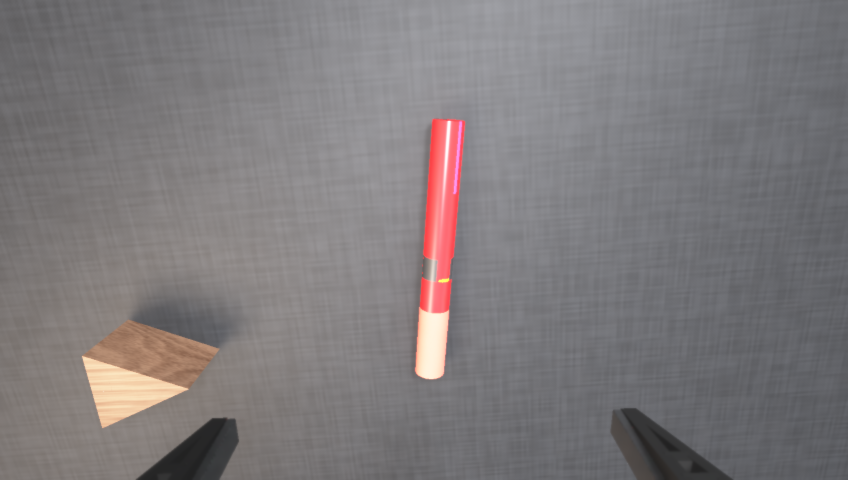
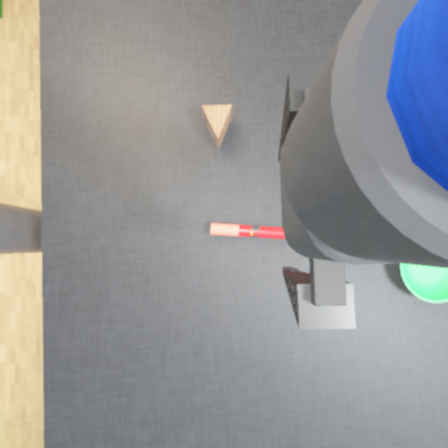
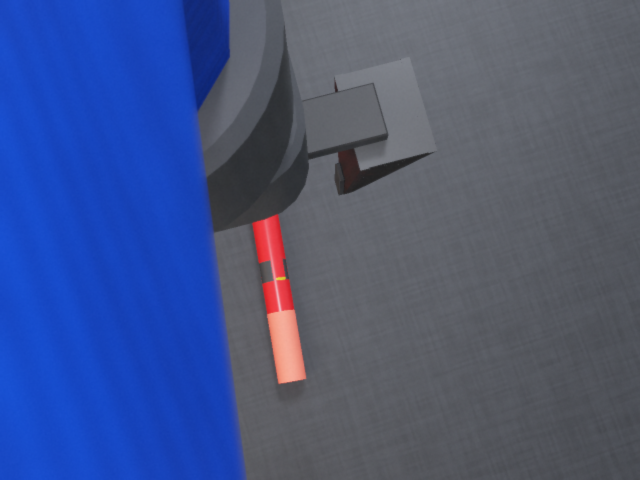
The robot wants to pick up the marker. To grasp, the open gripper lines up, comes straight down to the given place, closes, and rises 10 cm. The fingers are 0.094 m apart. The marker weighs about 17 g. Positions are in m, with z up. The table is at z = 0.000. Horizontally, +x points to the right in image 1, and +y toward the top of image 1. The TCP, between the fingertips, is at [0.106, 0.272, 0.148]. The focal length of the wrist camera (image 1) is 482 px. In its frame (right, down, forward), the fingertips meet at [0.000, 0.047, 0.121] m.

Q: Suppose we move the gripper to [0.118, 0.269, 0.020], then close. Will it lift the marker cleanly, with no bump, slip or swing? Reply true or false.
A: false
